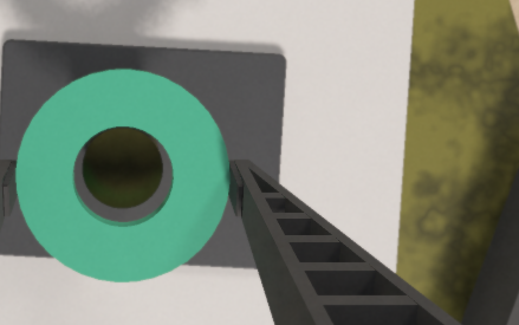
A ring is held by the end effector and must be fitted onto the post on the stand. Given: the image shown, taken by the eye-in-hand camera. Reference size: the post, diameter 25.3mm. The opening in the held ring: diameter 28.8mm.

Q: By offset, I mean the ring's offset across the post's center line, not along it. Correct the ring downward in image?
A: Yes
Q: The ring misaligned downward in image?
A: No
